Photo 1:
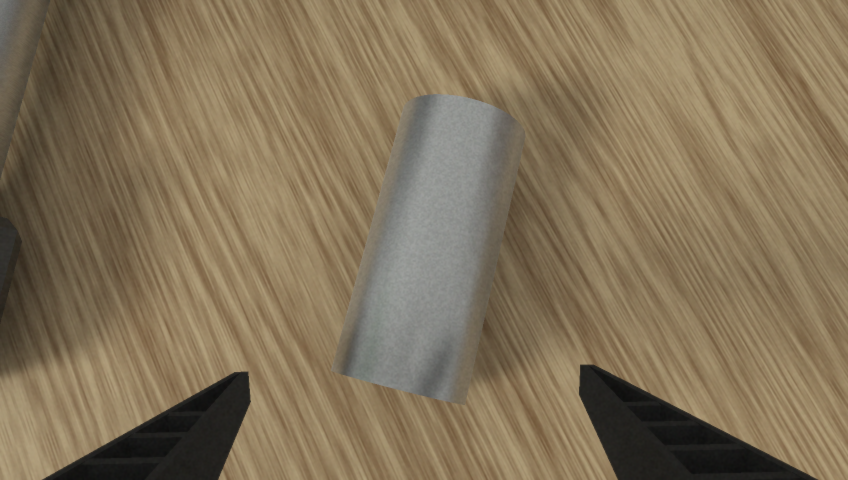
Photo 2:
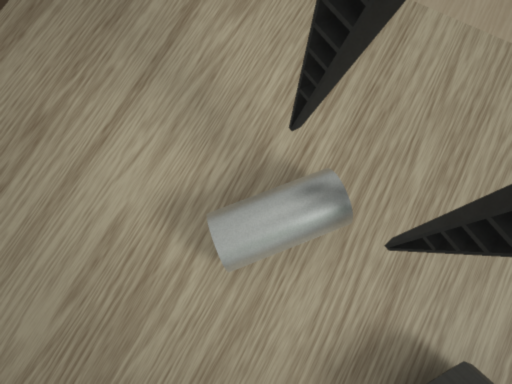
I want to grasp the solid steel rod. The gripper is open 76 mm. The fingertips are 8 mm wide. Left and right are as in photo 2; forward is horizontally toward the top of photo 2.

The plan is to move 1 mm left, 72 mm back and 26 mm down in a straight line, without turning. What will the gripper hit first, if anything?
The solid steel rod
